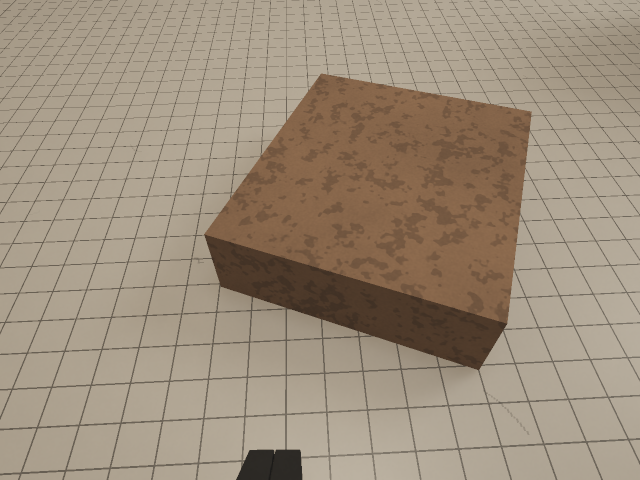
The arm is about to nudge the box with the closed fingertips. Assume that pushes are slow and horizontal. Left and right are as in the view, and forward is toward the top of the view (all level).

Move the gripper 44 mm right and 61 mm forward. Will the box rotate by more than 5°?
Yes
